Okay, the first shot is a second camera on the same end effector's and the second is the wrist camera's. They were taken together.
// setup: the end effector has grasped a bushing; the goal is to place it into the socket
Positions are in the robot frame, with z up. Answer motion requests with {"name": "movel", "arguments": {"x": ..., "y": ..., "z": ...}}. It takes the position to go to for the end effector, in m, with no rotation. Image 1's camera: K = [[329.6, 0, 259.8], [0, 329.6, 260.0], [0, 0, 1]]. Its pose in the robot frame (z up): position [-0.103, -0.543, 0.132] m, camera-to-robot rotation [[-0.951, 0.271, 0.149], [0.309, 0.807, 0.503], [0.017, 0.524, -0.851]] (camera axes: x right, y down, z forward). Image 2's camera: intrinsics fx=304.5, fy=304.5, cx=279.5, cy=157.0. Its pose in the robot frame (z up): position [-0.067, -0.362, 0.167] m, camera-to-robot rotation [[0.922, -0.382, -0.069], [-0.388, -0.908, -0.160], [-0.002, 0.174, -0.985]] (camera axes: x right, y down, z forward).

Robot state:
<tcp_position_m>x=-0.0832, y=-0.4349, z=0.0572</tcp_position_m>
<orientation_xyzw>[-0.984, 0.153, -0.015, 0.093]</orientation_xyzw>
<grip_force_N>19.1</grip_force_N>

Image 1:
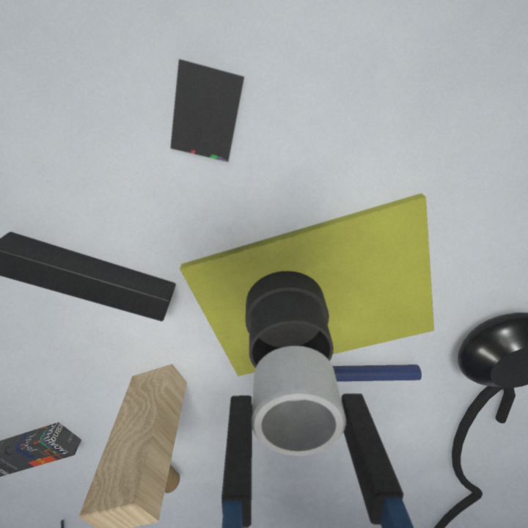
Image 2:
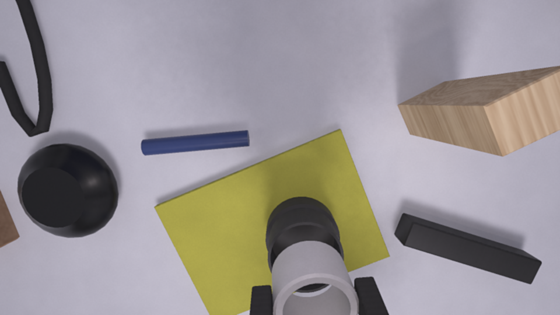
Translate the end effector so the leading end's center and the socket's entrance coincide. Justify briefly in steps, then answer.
Now at x=-0.0832, y=-0.4349, z=0.0572
Move by x=-0.0001, y=-0.0001, z=-0.0133
x: -0.0832 - 0.0001 = -0.0833
y: -0.4349 - 0.0001 = -0.4350
z: 0.0572 - 0.0133 = 0.0439
=> {"name": "movel", "arguments": {"x": -0.0833, "y": -0.4350, "z": 0.0439}}

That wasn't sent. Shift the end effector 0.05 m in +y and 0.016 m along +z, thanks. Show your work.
Now at x=-0.0832, y=-0.4349, z=0.0572
Move by x=0.0000, y=0.0500, z=0.0160
x: -0.0832 + 0.0000 = -0.0832
y: -0.4349 + 0.0500 = -0.3849
z: 0.0572 + 0.0160 = 0.0732
=> {"name": "movel", "arguments": {"x": -0.0832, "y": -0.3849, "z": 0.0732}}
